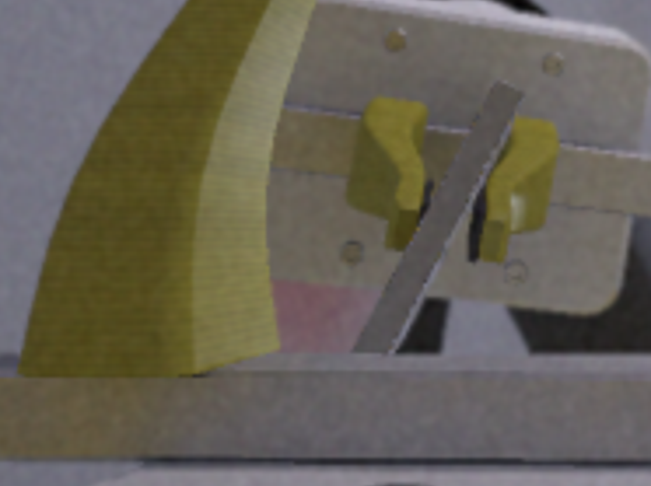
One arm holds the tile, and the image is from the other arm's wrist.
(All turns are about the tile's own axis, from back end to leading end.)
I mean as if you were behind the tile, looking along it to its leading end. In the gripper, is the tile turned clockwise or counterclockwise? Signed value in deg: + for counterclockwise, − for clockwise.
18.6

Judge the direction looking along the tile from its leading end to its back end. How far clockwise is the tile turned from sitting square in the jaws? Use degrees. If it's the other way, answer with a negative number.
18.6
